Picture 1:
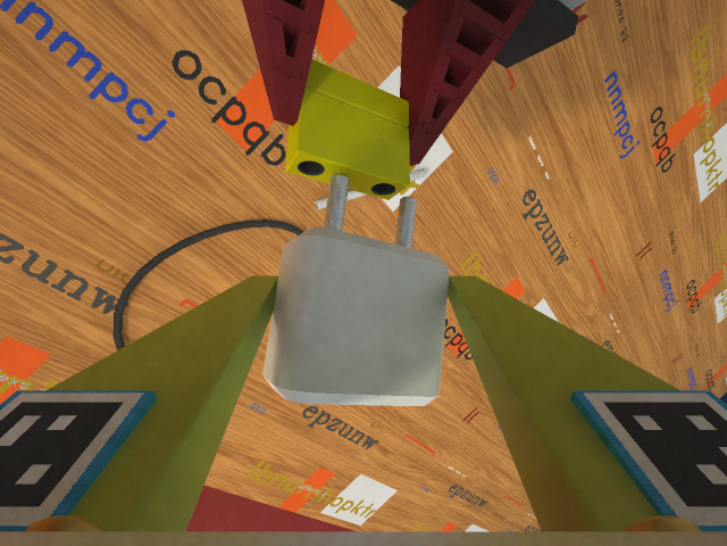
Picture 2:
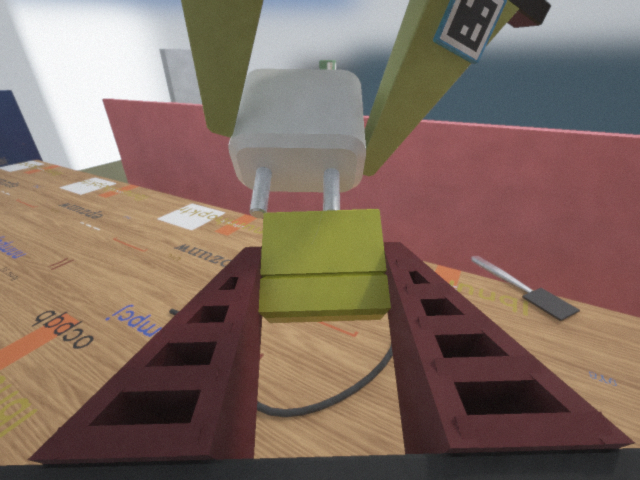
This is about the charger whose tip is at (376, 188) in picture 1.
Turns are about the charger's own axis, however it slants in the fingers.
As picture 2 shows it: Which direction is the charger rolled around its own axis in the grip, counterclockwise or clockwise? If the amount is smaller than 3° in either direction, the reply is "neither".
Counterclockwise

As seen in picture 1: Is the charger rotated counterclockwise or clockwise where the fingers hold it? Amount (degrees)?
27° clockwise

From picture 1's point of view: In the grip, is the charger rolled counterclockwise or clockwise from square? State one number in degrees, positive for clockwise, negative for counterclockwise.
27

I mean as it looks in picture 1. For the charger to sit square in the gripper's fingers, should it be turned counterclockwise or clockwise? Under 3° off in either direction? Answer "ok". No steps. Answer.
Counterclockwise
